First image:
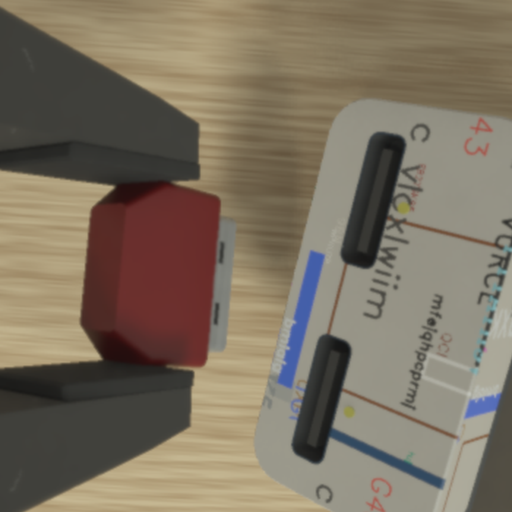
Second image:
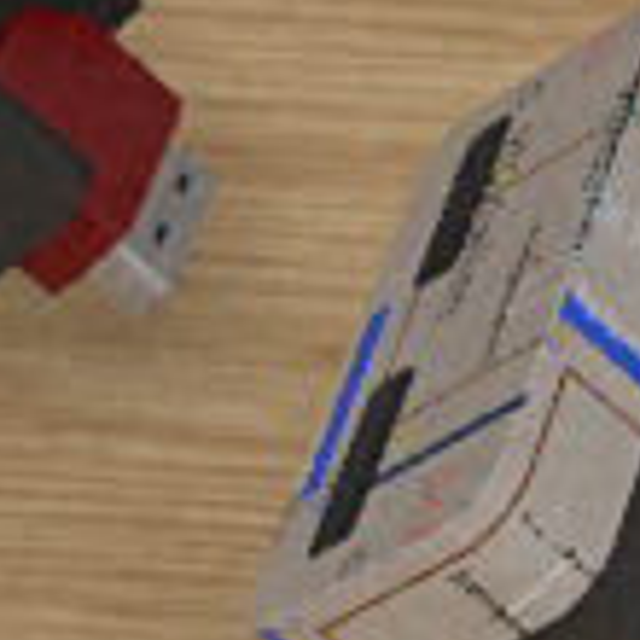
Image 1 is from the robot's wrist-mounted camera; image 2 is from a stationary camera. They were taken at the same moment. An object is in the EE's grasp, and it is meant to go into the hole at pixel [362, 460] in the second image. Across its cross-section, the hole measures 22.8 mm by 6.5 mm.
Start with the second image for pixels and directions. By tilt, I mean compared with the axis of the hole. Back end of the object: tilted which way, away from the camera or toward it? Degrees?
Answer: Away from the camera, 4.8°

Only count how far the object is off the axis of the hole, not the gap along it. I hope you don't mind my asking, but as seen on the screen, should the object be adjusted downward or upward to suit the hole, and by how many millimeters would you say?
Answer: Downward, 4.3 mm

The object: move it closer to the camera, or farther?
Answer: Closer
